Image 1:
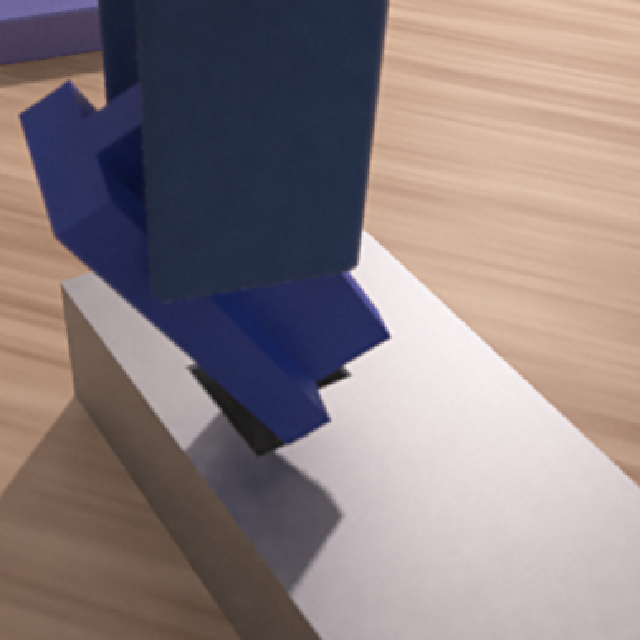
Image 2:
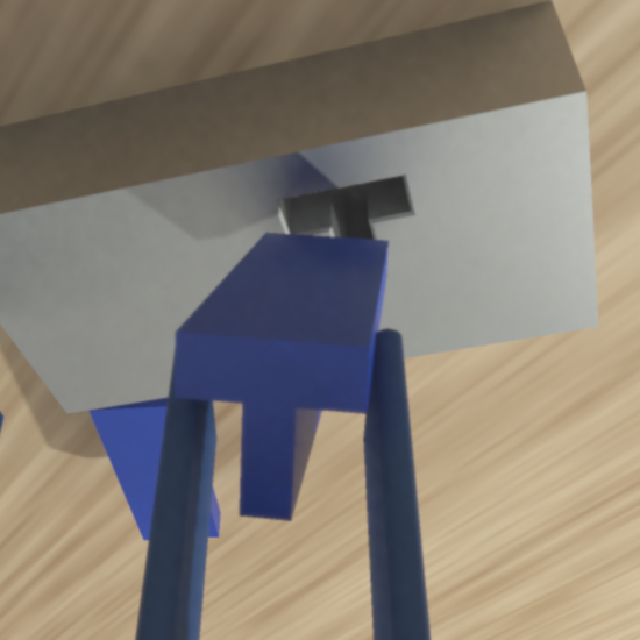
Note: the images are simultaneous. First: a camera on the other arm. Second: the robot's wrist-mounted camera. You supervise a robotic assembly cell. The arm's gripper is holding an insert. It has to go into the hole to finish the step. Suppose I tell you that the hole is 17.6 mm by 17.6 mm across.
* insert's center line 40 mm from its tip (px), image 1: (159, 175)
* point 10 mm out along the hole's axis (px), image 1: (284, 329)
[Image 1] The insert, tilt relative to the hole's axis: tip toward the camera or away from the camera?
away
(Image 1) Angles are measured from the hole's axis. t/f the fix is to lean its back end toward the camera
false
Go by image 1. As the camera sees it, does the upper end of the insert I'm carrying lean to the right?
No
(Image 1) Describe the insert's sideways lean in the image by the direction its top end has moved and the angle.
Left, 26°
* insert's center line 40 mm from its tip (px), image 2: (282, 397)
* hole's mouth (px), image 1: (281, 385)
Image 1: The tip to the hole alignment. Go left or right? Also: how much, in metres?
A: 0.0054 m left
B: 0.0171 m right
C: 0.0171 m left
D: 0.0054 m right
A
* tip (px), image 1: (325, 358)
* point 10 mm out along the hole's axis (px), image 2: (355, 286)
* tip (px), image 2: (323, 296)
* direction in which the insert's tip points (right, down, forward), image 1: [0.45, 0.40, 0.80]
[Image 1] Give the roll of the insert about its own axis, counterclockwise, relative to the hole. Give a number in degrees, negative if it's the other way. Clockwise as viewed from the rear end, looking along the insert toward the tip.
-15
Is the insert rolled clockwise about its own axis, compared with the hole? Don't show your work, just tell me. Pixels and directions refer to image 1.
yes
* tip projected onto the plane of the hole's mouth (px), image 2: (323, 256)
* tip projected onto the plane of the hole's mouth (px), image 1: (321, 402)
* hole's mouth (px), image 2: (353, 236)
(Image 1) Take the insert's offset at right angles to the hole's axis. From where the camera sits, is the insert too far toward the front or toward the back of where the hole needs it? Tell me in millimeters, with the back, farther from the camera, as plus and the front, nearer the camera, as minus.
-2.5 mm
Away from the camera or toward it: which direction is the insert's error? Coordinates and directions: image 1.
Toward the camera.
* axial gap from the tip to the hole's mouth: 0.0079 m
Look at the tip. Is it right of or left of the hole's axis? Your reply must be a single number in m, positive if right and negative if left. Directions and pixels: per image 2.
-0.0044
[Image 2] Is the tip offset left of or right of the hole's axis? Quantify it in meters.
left, 0.0044 m
